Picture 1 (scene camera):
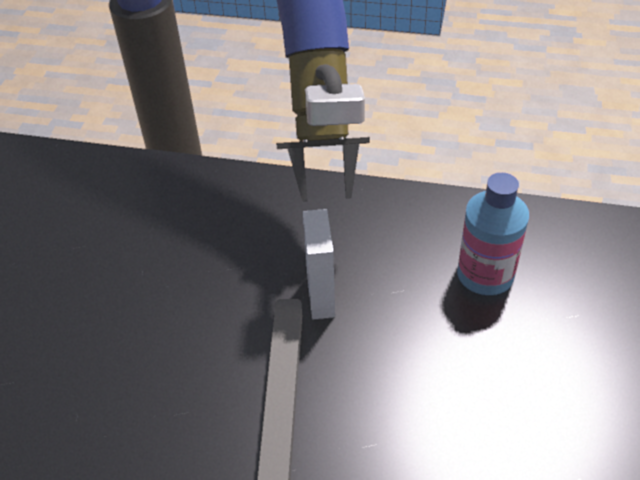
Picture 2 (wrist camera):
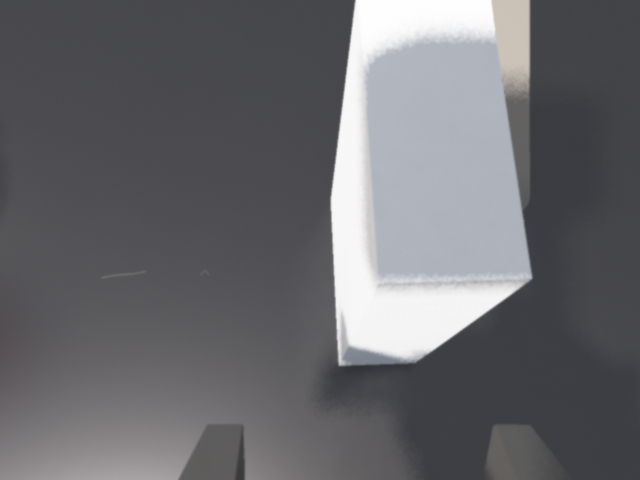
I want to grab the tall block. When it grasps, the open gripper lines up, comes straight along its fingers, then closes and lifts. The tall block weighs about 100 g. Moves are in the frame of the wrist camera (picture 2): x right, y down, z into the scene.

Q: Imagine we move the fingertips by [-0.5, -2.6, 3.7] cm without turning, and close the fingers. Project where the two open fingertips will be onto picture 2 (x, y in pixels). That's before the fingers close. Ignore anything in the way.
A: [241, 266] and [416, 268]

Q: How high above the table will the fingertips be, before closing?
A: 6.0 cm

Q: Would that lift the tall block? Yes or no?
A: No

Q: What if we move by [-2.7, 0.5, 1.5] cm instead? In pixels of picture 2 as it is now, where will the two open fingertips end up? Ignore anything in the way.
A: [99, 446] and [312, 446]

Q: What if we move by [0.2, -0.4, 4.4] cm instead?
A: [276, 360] and [442, 361]

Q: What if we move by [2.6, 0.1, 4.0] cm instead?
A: [389, 388] and [560, 389]
